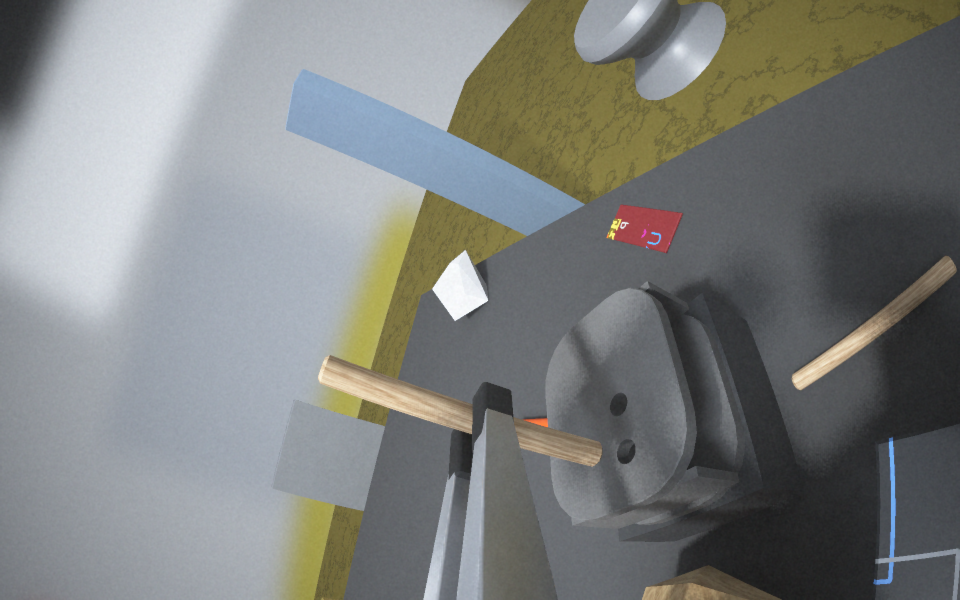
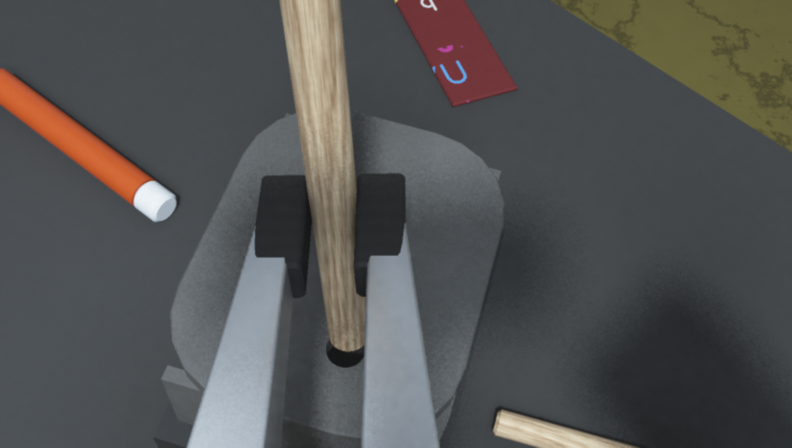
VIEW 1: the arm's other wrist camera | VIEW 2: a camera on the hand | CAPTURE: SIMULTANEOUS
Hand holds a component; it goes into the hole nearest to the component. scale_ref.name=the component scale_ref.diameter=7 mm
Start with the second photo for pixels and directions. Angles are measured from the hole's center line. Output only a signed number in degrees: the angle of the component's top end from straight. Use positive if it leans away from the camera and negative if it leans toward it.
8

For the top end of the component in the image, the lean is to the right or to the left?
left

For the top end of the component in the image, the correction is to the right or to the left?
right

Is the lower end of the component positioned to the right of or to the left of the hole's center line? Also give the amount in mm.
Right, 1 mm

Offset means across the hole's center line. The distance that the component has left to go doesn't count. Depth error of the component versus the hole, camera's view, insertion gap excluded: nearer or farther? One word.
nearer

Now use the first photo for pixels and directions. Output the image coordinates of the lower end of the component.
(596, 454)

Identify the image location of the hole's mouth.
(626, 451)

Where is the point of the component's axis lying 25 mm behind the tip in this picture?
(514, 431)

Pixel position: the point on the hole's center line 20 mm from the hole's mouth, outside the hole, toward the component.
(575, 440)

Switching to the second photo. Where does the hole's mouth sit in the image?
(345, 349)

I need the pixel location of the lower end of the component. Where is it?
(349, 337)

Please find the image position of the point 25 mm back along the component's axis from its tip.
(338, 245)

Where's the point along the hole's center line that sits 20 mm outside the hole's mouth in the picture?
(347, 300)

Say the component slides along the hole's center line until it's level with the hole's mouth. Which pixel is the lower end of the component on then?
(348, 369)

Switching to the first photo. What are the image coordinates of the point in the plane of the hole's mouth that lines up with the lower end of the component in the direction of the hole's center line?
(632, 461)

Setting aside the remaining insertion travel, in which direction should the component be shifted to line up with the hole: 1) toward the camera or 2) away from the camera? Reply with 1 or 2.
2
